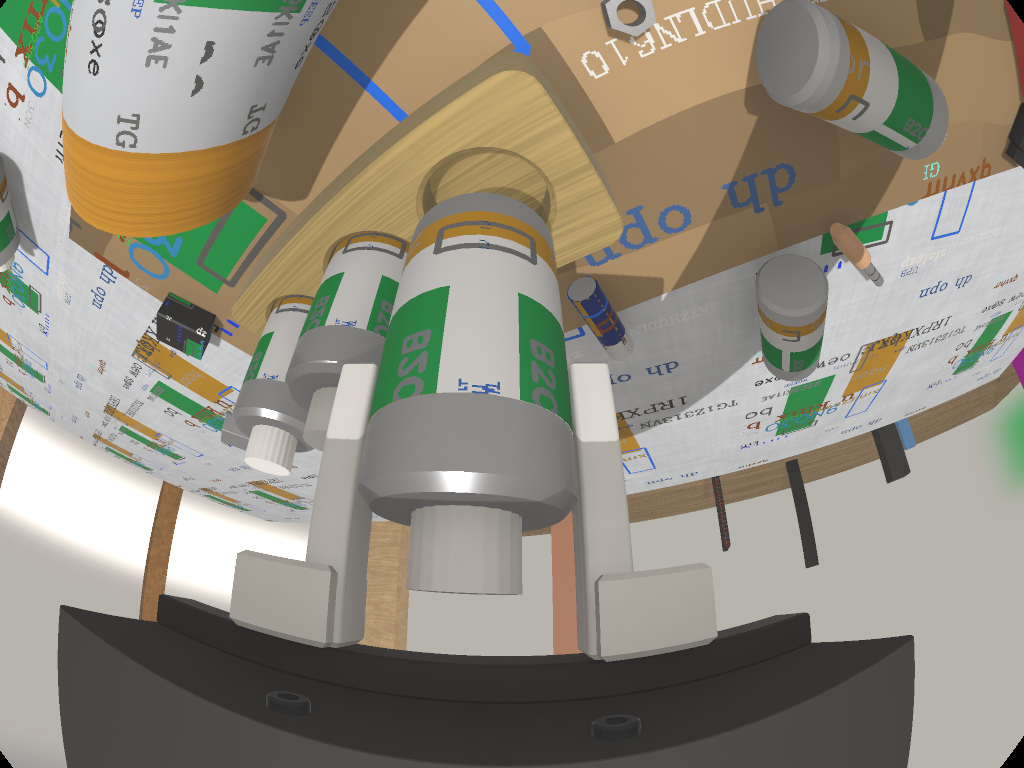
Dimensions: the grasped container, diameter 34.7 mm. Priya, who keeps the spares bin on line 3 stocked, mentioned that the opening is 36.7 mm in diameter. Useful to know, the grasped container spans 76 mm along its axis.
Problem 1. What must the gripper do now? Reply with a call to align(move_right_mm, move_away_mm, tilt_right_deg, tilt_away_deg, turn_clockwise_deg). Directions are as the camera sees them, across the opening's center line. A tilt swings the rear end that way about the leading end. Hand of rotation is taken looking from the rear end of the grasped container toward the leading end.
align(0.0, 0.6, 0, 0, 0)
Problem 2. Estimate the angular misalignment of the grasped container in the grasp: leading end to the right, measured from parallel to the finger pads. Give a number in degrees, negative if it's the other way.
0
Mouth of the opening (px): (485, 210)
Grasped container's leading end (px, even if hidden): (482, 248)
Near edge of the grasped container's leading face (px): (486, 195)
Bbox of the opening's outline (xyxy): [421, 152, 550, 258]
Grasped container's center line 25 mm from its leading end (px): (477, 324)
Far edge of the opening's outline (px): (482, 258)
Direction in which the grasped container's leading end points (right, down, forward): [0.01, -0.85, 0.53]
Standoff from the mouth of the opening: 18.5 mm
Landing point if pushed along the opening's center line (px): (485, 208)
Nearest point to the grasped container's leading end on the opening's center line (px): (482, 250)
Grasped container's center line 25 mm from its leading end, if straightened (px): (477, 324)
